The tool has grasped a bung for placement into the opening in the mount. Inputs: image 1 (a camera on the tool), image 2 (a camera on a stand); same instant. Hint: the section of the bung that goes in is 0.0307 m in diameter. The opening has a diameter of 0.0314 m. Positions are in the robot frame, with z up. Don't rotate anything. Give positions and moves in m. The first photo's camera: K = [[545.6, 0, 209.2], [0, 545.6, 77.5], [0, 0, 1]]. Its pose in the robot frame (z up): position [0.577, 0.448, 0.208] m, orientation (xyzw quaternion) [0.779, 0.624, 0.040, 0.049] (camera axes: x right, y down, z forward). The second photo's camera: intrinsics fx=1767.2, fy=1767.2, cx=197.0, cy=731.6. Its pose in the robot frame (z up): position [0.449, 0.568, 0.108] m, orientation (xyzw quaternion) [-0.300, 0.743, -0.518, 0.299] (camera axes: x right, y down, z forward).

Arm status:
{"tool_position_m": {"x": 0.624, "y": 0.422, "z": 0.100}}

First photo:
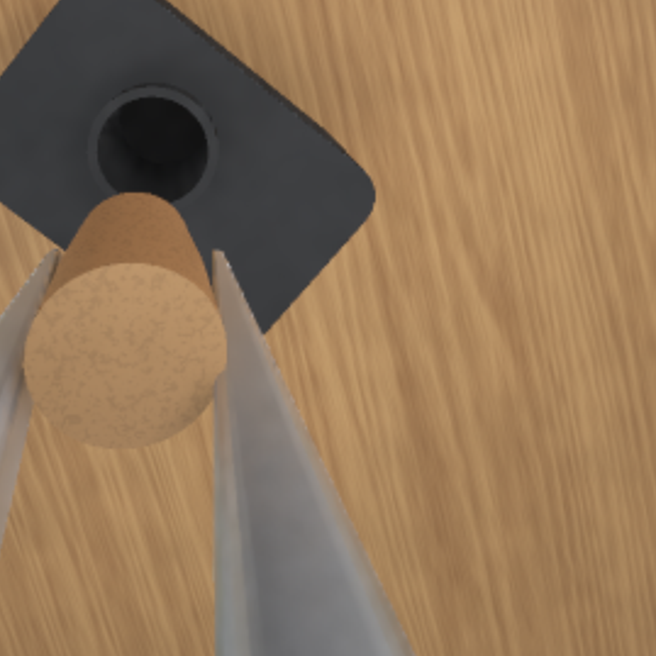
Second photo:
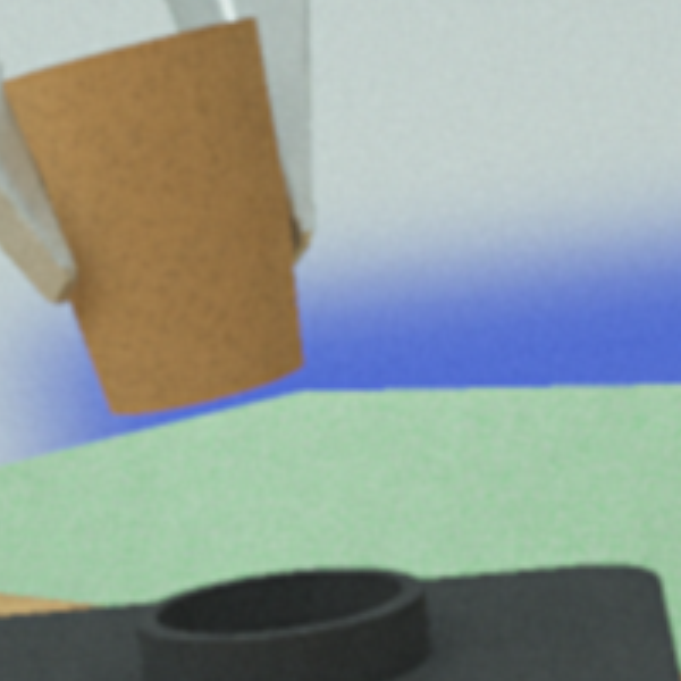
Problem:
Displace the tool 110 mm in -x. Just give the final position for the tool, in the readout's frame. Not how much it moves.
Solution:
{"x": 0.514, "y": 0.422, "z": 0.100}
